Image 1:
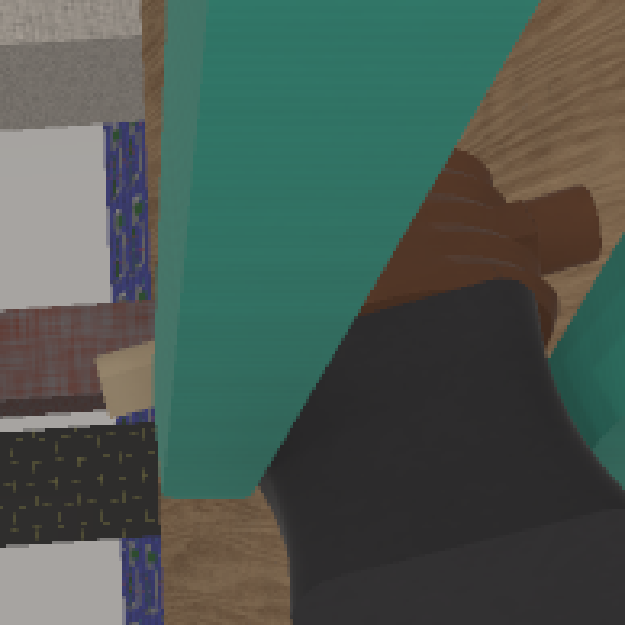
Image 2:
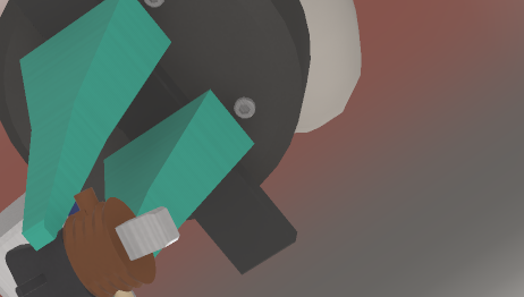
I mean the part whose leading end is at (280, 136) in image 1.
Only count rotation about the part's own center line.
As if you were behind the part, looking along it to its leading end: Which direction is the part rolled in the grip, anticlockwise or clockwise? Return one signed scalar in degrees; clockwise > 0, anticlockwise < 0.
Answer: -19
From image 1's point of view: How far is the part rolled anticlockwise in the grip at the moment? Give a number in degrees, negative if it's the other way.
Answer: 19
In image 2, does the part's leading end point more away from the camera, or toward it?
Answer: toward
